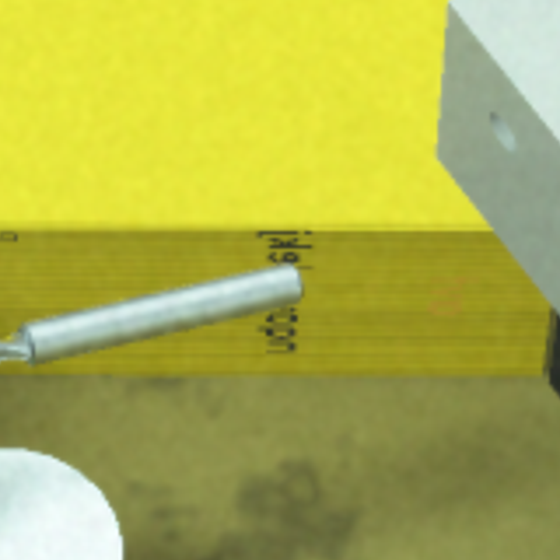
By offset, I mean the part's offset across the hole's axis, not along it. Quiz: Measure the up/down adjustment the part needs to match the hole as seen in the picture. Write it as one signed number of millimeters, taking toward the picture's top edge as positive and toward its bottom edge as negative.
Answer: +1.6 mm

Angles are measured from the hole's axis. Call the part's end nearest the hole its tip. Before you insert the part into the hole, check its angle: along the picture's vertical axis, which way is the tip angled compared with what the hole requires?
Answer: Down

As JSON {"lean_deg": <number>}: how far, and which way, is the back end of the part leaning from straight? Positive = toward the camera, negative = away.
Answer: {"lean_deg": 5}

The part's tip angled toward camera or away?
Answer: away

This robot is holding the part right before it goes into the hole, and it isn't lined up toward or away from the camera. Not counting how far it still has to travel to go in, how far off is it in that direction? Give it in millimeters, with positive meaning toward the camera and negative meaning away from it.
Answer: -4.1 mm

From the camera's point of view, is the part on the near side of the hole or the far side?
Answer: The far side.

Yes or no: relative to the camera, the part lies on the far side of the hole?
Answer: Yes
